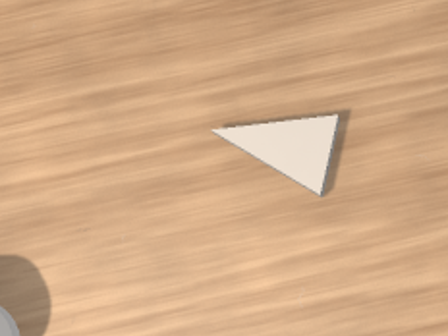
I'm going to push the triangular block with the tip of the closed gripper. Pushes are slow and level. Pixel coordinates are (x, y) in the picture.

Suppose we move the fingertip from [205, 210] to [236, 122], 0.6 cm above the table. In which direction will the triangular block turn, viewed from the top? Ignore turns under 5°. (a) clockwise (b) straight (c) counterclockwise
a
